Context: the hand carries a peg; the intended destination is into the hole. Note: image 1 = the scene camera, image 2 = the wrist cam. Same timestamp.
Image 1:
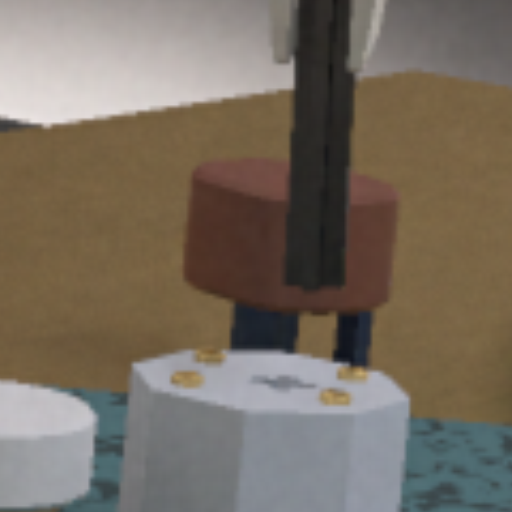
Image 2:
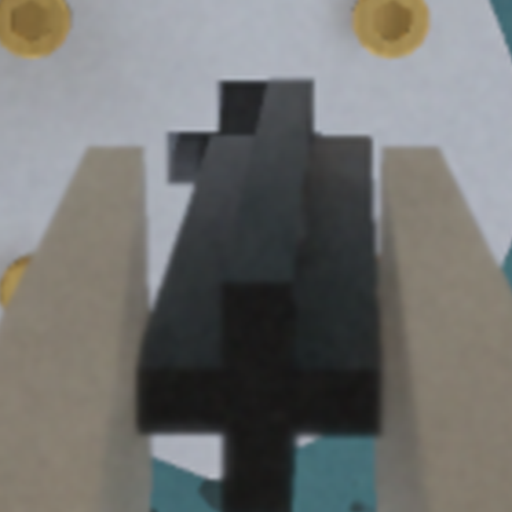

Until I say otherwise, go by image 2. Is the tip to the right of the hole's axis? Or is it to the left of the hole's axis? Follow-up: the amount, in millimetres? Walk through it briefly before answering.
Tip at [291, 157], hole at [244, 157]
Gap along the axis ≈ 15.8 mm
Pushed straight in, it lands at [288, 119]
Its miss has a component of 44.0 px right
Scale that way ≈ 14.78 px/mm
Offset = 44.0 / 14.78 = 3.0 mm
Final answer: Right, 3.0 mm

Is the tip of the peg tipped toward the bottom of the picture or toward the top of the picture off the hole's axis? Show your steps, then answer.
Tip at [291, 157]
30 mm back along its center line: [273, 282]
If it were straight, that would be at [300, 261]
The difference has a component of 21.6 px toward the bottom of the picture
At about 20.84 px/mm, that's 21.6 / 20.84 = 1.0 mm
Its back end leans asin(1.0 / 30) = 2° that way, so its tip points toward the top of the picture
Final answer: Up

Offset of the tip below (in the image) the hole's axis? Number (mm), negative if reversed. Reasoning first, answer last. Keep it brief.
Tip at [291, 157], hole at [244, 157]
Gap along the axis ≈ 15.8 mm
Pushed straight in, it lands at [288, 119]
Its miss has a component of 38.1 px toward the top of the picture
Scale that way ≈ 14.61 px/mm
Offset = 38.1 / 14.61 = 2.6 mm
Final answer: -2.6

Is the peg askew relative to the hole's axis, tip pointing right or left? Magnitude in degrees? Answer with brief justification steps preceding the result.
Tip at [291, 157]
30 mm back along its center line: [273, 282]
If it were straight, that would be at [300, 261]
The difference has a component of 26.3 px left
At about 21.32 px/mm, that's 26.3 / 21.32 = 1.2 mm
Its back end leans asin(1.2 / 30) = 2° that way, so its tip points right
Final answer: Right, 2 degrees
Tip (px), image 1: [314, 285]
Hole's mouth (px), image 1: [283, 383]
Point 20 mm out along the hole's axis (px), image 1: [295, 260]
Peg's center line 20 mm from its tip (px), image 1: [320, 163]
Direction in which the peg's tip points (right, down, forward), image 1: [-0.05, 1.00, 0.06]
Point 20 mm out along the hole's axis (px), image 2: [241, 212]
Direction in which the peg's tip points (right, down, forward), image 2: [0.04, -0.21, 0.98]
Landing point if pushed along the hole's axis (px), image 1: [304, 381]

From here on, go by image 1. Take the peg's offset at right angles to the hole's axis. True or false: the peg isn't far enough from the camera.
False

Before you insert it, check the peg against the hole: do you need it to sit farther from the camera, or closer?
Closer
